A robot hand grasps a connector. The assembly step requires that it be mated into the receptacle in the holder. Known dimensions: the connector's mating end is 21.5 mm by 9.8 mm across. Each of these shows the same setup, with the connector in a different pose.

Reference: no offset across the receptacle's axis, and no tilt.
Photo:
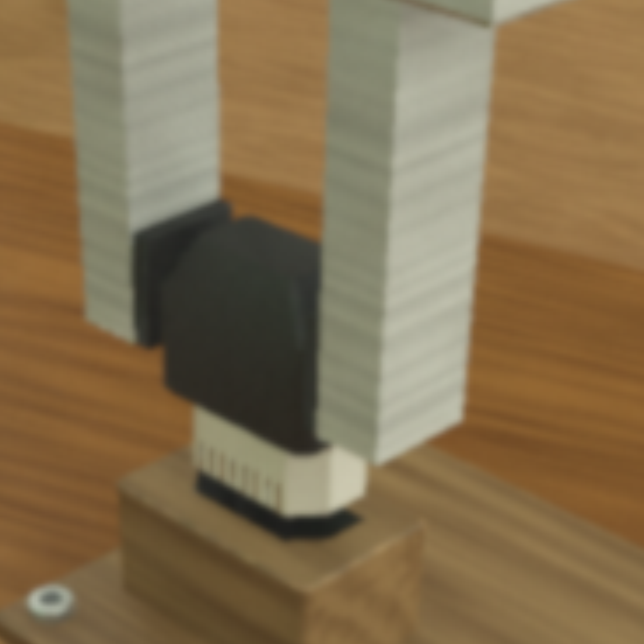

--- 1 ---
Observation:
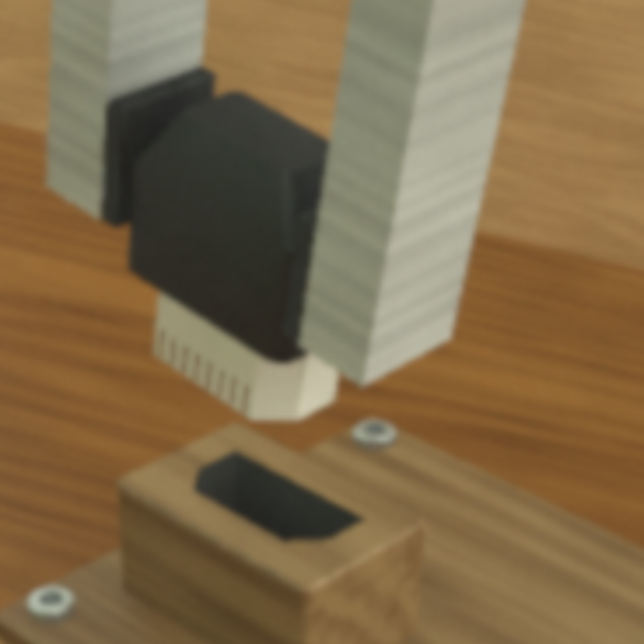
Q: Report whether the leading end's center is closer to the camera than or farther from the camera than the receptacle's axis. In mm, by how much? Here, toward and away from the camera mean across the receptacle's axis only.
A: Closer, 3.9 mm
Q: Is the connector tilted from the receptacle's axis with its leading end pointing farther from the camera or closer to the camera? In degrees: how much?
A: Farther, 6°
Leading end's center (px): (232, 372)
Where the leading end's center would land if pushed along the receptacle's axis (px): (233, 517)
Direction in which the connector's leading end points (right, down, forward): [-0.11, 0.70, 0.71]
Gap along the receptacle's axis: 19.0 mm

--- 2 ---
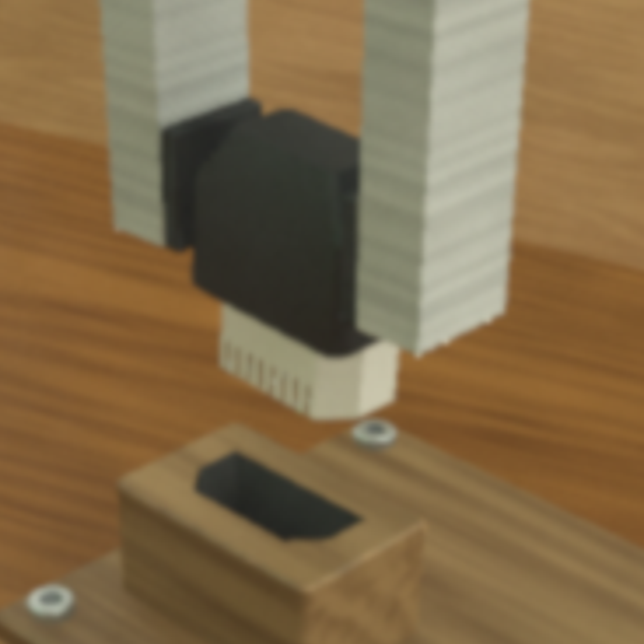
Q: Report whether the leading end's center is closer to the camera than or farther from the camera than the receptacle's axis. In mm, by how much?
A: Farther, 3.7 mm
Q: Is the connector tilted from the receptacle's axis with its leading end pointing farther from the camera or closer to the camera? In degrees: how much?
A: Farther, 2°
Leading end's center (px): (295, 379)
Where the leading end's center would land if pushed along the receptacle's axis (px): (293, 483)
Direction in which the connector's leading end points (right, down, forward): [-0.03, 0.75, 0.66]
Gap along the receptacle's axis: 14.0 mm

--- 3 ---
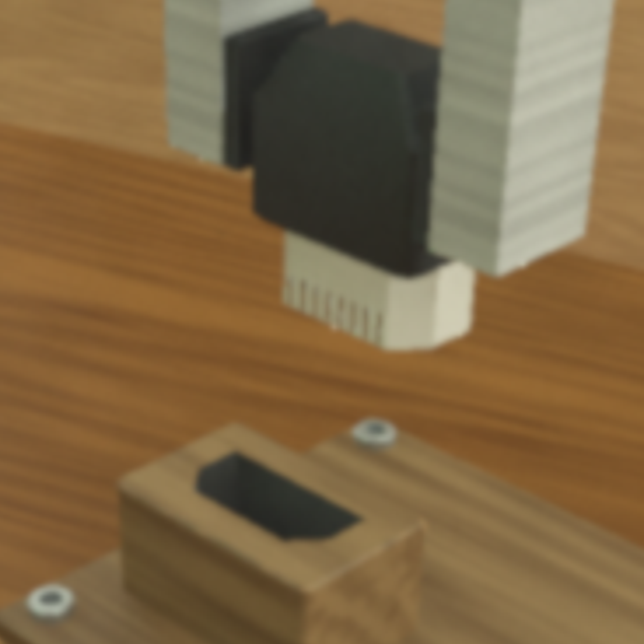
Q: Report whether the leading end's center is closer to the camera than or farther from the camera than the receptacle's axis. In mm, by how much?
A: Closer, 1.7 mm
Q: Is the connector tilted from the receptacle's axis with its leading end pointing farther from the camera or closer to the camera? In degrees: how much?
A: 0°
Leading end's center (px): (364, 313)
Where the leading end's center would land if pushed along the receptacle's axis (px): (355, 509)
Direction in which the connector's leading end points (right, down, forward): [0.00, 0.78, 0.63]
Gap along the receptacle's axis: 25.2 mm

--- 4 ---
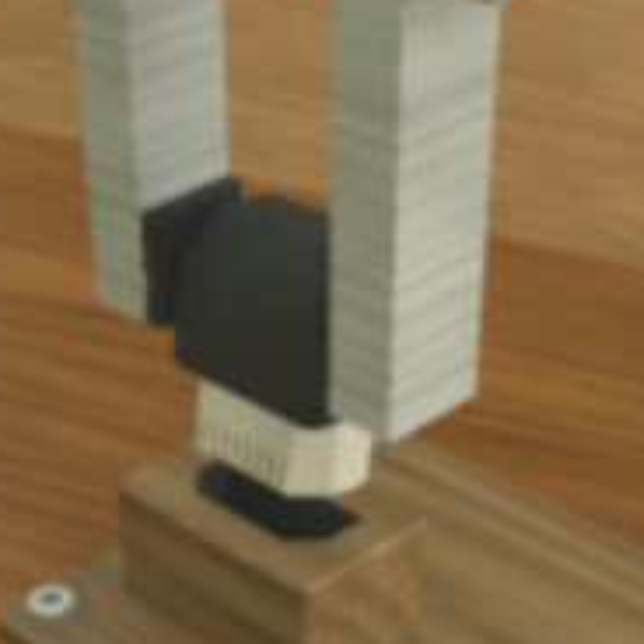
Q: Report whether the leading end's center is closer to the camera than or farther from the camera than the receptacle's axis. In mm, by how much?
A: Farther, 0.2 mm
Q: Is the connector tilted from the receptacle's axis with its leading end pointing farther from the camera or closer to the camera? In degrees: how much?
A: Closer, 5°
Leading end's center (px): (270, 459)
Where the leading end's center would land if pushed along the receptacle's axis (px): (269, 498)
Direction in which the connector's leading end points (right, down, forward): [-0.09, 0.82, 0.56]
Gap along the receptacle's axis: 5.3 mm

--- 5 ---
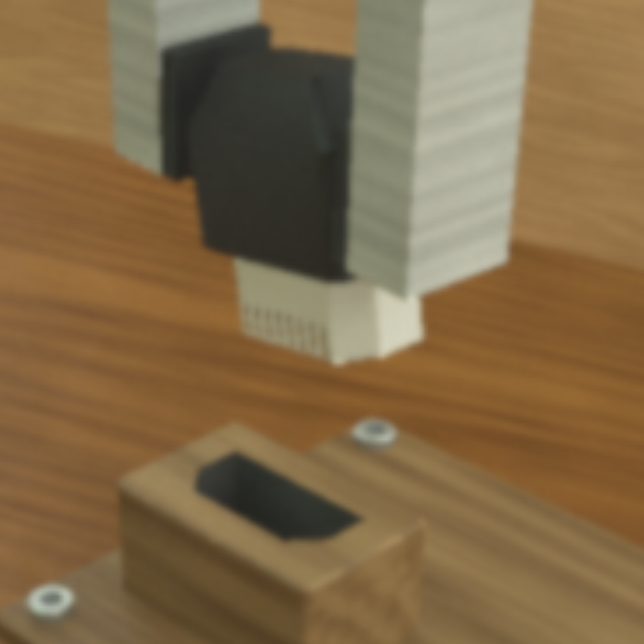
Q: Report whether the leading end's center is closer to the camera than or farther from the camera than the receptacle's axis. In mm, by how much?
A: Closer, 3.3 mm
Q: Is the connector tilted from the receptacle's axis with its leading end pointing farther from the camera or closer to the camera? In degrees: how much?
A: Closer, 7°
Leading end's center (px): (321, 334)
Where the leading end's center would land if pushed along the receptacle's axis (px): (316, 515)
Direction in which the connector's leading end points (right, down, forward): [0.12, 0.84, 0.53]
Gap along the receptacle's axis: 23.3 mm
